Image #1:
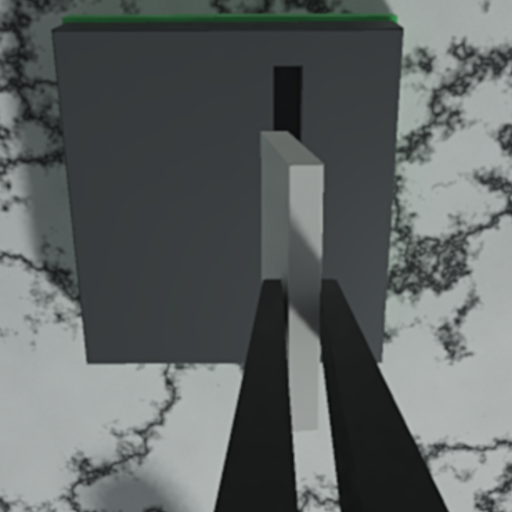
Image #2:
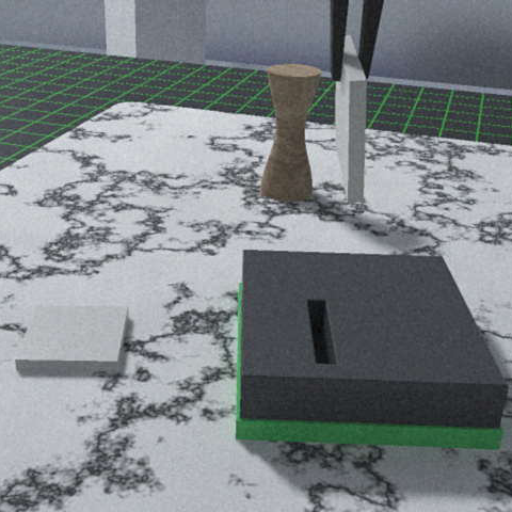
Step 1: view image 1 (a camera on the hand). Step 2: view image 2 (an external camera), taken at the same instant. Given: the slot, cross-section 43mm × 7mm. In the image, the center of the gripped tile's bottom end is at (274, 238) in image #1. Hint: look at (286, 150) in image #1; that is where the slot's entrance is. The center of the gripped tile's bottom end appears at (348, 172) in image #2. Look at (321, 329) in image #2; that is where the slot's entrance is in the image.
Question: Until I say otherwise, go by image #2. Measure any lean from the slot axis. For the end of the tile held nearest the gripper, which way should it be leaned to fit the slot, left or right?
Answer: right
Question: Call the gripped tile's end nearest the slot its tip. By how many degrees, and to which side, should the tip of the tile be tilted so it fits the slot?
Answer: 5° to the left
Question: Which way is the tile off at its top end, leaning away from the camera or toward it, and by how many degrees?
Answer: Toward the camera, 8°
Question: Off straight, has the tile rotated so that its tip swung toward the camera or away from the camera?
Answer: Away from the camera
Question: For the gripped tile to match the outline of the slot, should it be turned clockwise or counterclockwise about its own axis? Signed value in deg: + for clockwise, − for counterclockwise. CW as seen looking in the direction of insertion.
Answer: 0
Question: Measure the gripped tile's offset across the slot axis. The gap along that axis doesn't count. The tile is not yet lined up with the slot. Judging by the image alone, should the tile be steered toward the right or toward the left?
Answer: Toward the left
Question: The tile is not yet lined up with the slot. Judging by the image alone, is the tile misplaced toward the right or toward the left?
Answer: Toward the right
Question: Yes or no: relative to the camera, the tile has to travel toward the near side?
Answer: Yes
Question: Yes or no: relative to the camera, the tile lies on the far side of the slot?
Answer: Yes
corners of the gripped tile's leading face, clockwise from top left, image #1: (260, 131), (287, 131), (286, 337), (262, 338)
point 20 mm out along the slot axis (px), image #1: (289, 172)
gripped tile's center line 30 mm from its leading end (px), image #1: (295, 286)
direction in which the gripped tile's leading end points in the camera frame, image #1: [-0.10, -0.28, 0.95]
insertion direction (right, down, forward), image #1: [0.00, -0.40, 0.92]
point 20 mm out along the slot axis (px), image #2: (326, 280)
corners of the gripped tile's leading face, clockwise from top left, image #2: (335, 145), (349, 145), (363, 202), (347, 203)
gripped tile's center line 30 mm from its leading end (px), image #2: (349, 84)
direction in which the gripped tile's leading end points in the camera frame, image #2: [0.08, 0.84, 0.54]
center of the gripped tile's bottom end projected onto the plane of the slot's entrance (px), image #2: (332, 327)
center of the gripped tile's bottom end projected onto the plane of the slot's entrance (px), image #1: (270, 156)
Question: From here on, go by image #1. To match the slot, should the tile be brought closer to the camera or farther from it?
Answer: Closer
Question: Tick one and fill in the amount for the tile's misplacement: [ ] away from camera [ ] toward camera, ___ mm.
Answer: Away from camera, 1 mm
